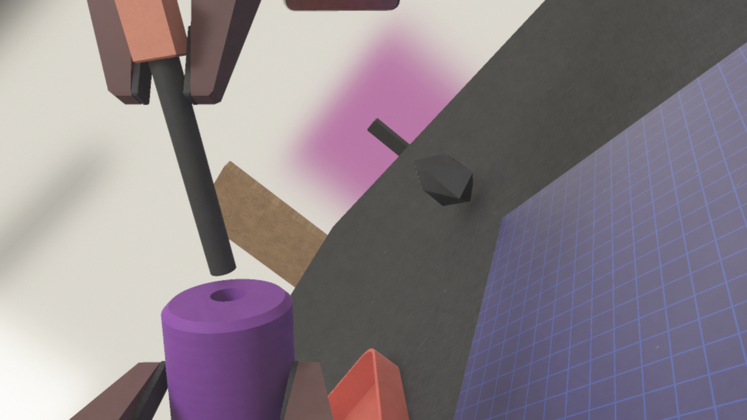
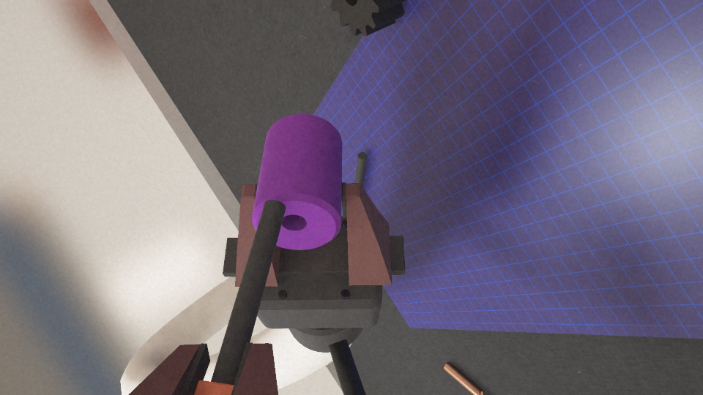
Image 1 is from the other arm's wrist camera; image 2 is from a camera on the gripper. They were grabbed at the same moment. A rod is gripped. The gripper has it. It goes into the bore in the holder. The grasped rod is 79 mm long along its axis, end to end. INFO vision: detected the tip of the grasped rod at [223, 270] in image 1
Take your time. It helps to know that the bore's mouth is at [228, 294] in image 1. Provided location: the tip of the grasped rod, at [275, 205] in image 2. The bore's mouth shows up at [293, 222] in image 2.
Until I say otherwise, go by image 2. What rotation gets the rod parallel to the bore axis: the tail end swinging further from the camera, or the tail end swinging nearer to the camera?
nearer

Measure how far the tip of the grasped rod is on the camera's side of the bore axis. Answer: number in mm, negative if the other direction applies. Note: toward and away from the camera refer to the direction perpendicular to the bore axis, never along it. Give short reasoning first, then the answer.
Image 2: tip at [275, 205], bore at [293, 222]
Image 1: tip at [223, 270], bore at [228, 294]
Let g be the gap along the axis, d the offset away from image 2's camera, and s the offset to the right in image 2
s ≈ -7.5 mm
In image 2 it looks -5.4 mm out along the axis: 0.78 g + 0.62 d + 0.02 s = -5.4
In image 1 it looks 7.5 mm out along the axis: 0.93 g - 0.32 d - 0.17 s = 7.5
Solving: g = 2.6 mm, d = -11.8 mm
Final answer: 11.8

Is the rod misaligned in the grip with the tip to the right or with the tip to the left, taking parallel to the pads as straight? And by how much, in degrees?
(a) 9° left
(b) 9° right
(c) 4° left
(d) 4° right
b

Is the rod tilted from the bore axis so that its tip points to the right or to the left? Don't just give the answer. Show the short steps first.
Tip at [275, 205]
50 mm back along its center line: [235, 345]
If it were straight, that would be at [257, 338]
The difference has a component of 21.8 px to the left
At about 3.5 px/mm, that's 21.8 / 3.5 = 6.2 mm
Its tail end leans asin(6.2 / 50) = 7° that way, so its tip points to the right
Final answer: right

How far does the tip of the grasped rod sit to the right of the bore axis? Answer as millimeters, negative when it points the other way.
-7.5

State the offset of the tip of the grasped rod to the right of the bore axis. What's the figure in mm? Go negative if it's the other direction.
-7.5
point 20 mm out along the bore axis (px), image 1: [223, 224]
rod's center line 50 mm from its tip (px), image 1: [176, 104]
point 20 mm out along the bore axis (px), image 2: [289, 267]
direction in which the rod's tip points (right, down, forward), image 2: [0.14, -0.82, 0.56]
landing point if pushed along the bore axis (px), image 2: [276, 200]
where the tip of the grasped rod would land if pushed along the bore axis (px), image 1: [224, 278]
